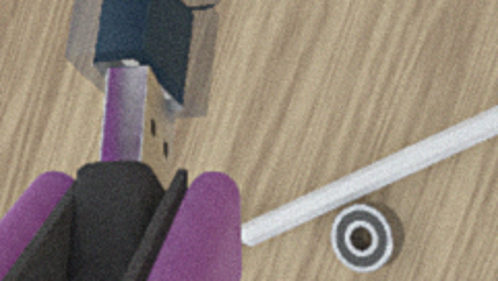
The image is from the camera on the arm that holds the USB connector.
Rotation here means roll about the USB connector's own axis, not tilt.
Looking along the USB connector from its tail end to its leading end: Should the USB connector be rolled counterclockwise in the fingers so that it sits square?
No
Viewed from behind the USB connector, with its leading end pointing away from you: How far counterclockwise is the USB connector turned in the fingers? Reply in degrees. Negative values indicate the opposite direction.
6
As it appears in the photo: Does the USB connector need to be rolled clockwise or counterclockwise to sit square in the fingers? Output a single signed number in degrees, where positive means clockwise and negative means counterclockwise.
6
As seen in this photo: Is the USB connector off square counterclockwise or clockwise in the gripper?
Counterclockwise
